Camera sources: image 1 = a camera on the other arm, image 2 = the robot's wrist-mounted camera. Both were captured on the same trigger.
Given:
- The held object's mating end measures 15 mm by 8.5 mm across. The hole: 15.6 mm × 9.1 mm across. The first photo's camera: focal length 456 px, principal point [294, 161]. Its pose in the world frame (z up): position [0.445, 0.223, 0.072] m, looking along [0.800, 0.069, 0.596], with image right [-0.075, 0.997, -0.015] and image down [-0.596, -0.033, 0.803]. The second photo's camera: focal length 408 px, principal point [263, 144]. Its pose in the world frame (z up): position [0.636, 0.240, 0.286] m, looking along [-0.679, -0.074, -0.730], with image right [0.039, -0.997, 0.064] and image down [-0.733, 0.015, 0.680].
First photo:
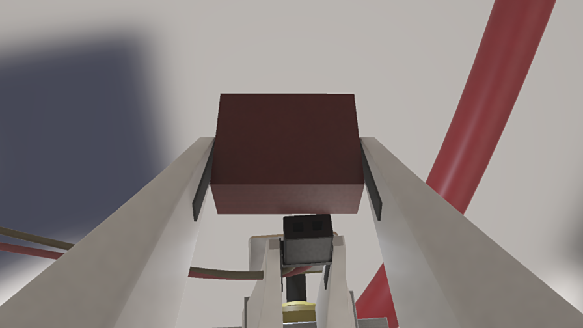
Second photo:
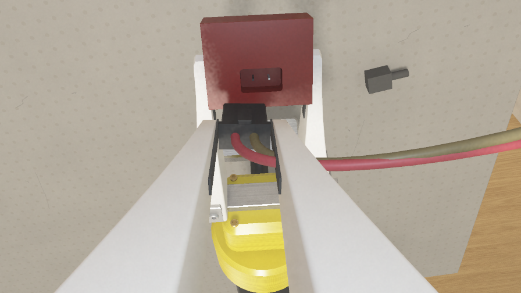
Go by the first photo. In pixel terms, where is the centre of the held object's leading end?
[307, 226]

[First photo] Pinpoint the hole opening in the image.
[285, 183]

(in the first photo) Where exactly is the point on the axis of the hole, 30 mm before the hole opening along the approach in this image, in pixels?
[285, 229]

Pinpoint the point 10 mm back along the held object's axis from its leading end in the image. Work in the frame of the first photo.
[307, 241]

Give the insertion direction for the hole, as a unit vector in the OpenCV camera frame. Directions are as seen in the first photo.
[0.01, -0.58, -0.82]

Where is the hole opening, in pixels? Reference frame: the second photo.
[261, 80]

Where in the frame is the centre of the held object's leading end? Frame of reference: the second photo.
[244, 114]

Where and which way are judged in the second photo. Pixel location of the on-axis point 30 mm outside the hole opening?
[265, 107]

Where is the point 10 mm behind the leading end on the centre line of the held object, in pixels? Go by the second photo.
[244, 125]

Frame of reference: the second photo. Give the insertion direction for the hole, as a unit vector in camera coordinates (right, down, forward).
[-0.05, -0.42, 0.91]

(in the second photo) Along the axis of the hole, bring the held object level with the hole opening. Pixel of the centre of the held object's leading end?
[244, 105]

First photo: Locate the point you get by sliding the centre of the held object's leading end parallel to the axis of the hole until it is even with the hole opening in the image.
[309, 210]

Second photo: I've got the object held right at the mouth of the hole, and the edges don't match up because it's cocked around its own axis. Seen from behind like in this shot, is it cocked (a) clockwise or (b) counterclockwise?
a

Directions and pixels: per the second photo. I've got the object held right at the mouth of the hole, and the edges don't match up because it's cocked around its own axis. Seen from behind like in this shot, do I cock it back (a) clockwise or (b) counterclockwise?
b

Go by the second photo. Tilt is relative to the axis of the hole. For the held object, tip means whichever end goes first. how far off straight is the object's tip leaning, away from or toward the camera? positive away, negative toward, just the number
-2°

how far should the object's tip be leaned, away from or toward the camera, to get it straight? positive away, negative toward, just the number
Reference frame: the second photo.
+2°

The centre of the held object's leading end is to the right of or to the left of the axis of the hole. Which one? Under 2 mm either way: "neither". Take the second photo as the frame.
left

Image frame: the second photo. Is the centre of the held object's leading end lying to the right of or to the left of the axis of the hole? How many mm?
7 mm left

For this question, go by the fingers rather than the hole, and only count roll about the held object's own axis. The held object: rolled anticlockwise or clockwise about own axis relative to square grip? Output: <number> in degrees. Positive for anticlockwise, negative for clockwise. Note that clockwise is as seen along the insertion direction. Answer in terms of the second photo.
-1

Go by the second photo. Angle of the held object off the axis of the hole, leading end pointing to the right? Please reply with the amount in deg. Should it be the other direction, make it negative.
0

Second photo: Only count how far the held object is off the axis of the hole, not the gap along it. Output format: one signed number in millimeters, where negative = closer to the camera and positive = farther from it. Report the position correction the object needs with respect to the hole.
-9

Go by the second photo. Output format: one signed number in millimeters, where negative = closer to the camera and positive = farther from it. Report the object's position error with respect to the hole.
9
